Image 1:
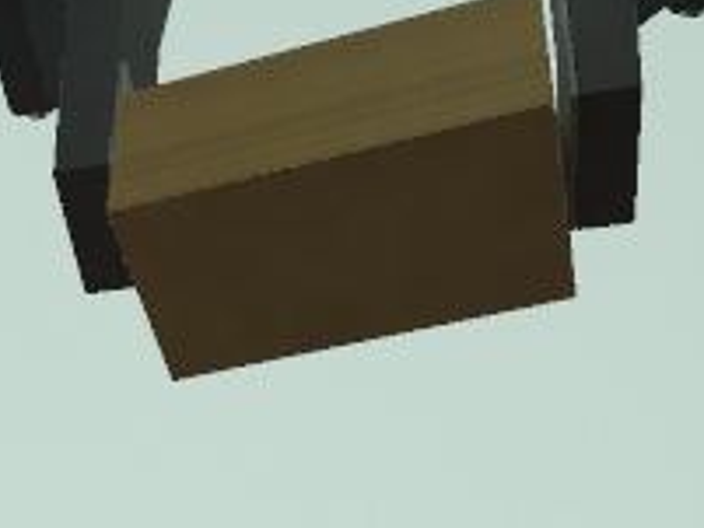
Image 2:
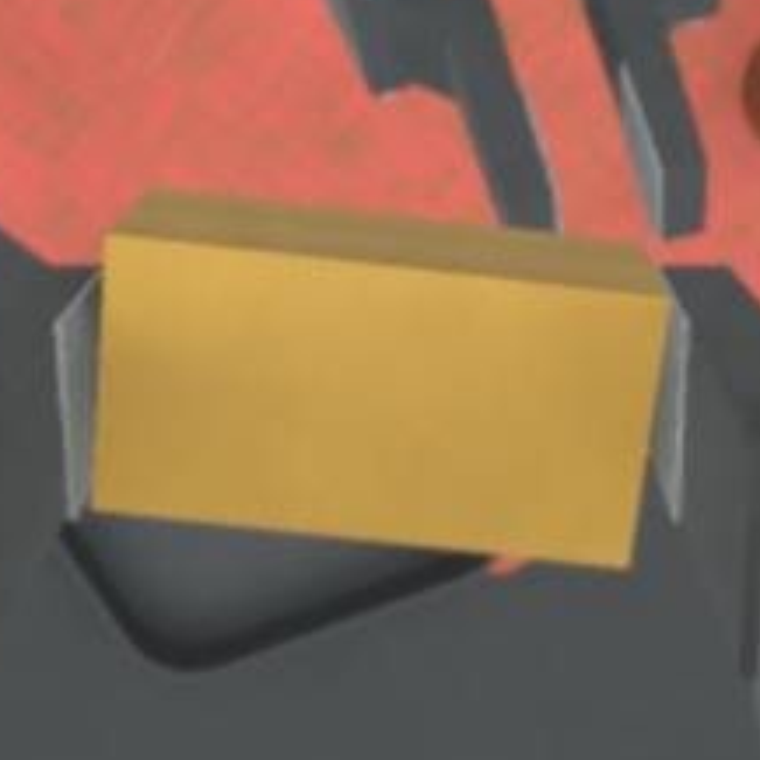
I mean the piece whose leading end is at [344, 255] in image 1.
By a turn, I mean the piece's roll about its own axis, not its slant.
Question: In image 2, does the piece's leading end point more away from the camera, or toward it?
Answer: away

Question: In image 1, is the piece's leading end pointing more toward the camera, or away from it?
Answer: toward

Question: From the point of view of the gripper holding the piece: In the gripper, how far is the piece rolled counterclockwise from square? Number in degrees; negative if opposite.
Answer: -7

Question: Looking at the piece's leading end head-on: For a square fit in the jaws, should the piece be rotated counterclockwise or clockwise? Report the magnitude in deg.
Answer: clockwise, 7 degrees

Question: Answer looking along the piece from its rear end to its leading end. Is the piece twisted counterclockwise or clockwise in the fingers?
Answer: clockwise
